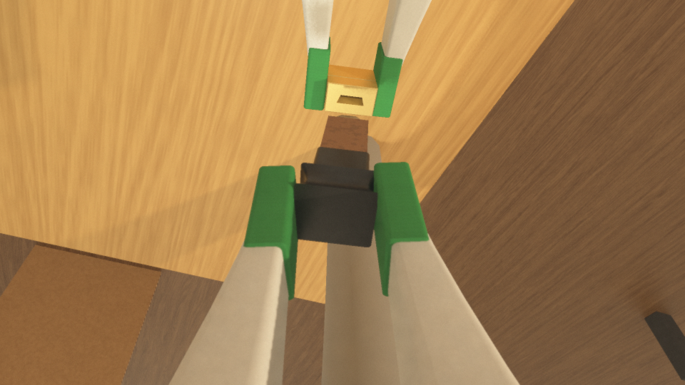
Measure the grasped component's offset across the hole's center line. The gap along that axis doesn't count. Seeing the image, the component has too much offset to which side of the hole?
The left

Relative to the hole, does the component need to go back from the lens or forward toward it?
Back from the lens, 4.0 mm.

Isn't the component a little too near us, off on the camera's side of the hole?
Yes

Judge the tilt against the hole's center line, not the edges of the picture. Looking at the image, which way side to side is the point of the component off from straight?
Right

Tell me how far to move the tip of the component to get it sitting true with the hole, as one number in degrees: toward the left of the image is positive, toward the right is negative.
5°

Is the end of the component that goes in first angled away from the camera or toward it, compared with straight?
away

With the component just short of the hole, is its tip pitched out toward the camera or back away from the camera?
Back away from the camera
